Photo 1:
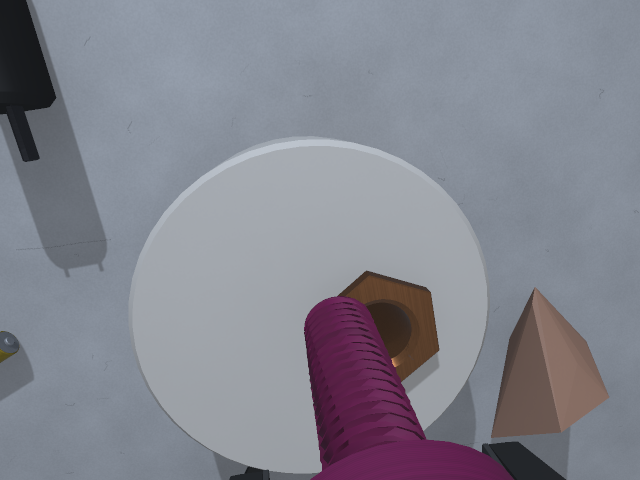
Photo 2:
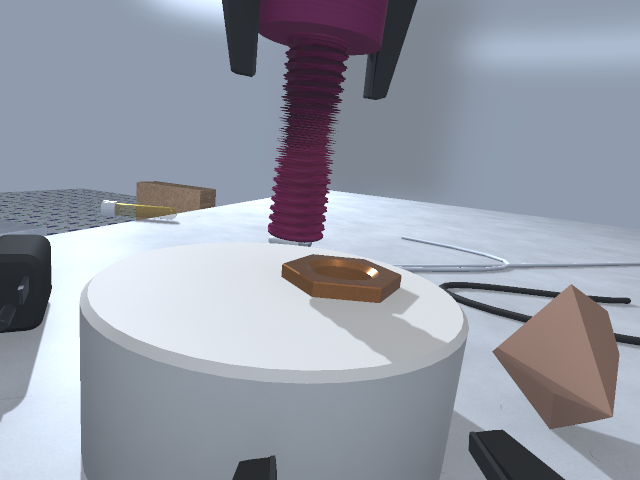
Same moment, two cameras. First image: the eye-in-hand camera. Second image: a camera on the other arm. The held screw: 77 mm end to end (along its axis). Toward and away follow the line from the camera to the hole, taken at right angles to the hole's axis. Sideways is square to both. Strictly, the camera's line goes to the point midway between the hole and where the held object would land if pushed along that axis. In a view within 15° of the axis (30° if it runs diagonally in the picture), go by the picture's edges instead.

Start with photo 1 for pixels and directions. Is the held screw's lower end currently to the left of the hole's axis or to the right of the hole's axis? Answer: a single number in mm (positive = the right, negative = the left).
-10.7
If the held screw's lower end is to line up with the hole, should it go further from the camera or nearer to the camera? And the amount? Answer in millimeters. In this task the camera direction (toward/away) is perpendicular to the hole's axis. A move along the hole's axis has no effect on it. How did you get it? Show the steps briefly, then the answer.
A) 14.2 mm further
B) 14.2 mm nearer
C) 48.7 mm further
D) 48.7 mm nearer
Photo 1: tip at x=337, y=325, hole at x=381, y=335
Photo 2: tip at x=295, y=234, hole at x=342, y=268
Let g be the gap along the axis, d the offset away from photo 1's camera, and s the offset to the right in photo 1
s ≈ -10.7 mm
In photo 1 it looks -7.8 mm out along the axis: 0.52 g + 0.85 d + 0.06 s = -7.8
In photo 2 it looks 9.6 mm out along the axis: 0.97 g - 0.18 d + 0.19 s = 9.6
Solving: g = 9.4 mm, d = -14.2 mm
=> A
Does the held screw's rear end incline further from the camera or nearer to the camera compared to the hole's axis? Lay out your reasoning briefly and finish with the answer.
Tip at x=337, y=325
30 mm back along its center line: x=358, y=397
If it were straight, that would be at x=357, y=388
The difference has a component of 7.8 px further from the camera
At about 3.98 px/mm, that's 7.8 / 3.98 = 2.0 mm
Its rear end leans asin(2.0 / 30) = 4° that way, so its tip points nearer to the camera
=> Further
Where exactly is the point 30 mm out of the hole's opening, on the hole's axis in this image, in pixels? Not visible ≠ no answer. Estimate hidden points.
x=410, y=393
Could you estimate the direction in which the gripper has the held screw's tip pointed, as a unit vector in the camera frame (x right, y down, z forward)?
[-0.11, -0.32, 0.94]
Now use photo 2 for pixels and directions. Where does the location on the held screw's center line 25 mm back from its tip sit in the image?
x=304, y=161
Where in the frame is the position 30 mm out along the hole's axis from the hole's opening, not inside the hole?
x=353, y=180
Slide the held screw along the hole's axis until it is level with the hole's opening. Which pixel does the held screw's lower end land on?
x=292, y=261
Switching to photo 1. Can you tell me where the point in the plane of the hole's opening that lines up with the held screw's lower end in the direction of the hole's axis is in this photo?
x=333, y=311
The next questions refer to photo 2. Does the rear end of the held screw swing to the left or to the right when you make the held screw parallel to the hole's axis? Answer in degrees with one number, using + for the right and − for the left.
-2
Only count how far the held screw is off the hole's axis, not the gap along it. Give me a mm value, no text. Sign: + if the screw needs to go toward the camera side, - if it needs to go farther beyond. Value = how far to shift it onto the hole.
2.9
